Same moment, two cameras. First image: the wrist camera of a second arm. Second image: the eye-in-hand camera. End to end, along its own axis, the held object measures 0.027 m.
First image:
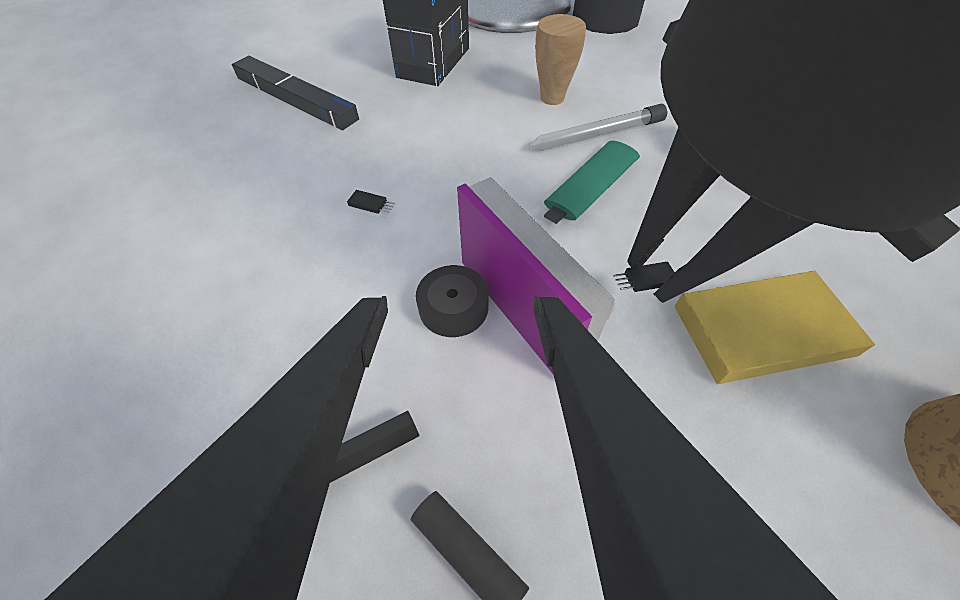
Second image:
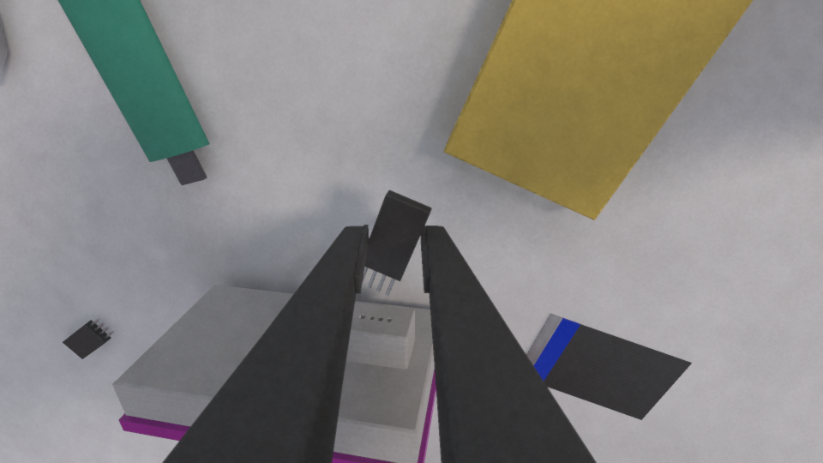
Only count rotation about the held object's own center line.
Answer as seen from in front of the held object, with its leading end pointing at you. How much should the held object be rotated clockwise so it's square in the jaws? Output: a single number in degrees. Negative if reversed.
12
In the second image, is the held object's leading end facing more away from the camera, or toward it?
Away
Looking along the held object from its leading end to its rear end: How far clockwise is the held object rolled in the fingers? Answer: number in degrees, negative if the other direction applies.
-12
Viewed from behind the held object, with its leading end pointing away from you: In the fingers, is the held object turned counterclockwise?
No
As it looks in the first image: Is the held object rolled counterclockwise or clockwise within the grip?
Counterclockwise
